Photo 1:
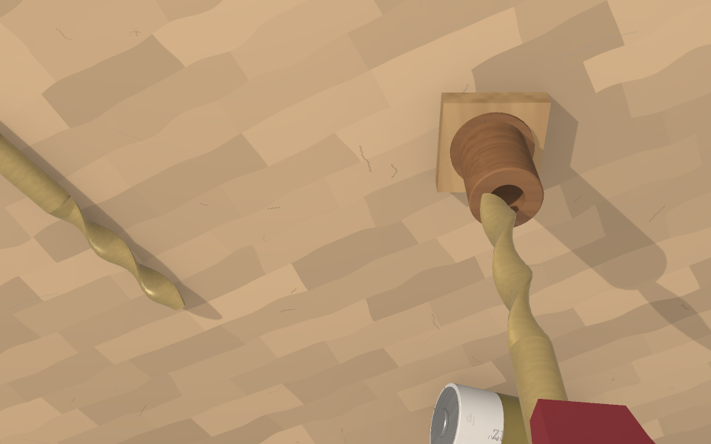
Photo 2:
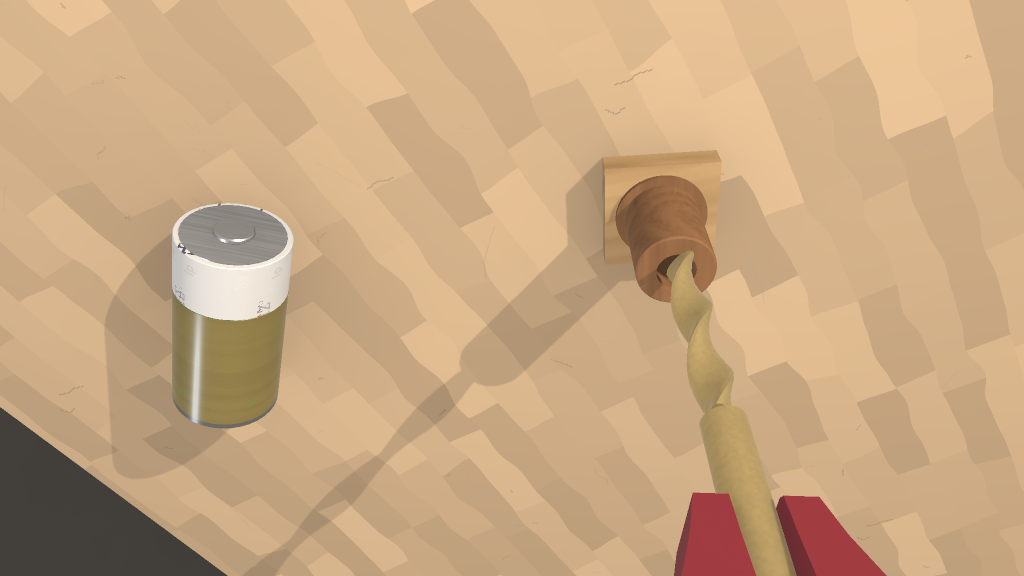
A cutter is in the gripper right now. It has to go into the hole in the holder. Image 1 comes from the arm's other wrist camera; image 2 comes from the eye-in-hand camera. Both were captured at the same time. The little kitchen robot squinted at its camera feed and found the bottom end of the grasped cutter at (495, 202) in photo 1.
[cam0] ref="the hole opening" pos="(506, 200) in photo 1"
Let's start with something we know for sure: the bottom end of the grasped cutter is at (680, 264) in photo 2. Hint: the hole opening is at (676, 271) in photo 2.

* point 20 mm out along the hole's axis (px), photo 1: (522, 254)
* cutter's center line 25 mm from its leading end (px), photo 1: (512, 275)
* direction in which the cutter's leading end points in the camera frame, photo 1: [0.01, -0.60, 0.80]
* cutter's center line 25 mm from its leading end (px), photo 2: (701, 341)
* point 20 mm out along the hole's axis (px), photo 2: (693, 331)
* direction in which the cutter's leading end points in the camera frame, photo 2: [0.01, -0.58, 0.81]
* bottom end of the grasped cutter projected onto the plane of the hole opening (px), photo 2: (679, 259)
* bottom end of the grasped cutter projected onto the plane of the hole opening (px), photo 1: (494, 198)
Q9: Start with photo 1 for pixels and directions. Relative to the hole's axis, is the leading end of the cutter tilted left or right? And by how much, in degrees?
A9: 1° right
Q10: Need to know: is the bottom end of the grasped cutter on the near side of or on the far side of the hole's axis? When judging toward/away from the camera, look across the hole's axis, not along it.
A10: near side
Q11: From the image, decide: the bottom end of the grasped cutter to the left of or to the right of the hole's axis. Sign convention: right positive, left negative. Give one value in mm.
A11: -2.6
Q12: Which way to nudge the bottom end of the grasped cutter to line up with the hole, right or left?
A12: right
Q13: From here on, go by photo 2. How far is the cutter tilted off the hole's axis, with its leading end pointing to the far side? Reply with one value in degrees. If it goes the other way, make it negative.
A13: 1
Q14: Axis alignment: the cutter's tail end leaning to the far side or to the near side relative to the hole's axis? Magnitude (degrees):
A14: 1° to the near side
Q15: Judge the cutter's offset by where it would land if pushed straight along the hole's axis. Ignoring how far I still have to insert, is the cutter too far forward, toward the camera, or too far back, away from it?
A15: It's too far forward.
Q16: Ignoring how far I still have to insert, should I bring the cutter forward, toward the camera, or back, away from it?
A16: I should bring it back.
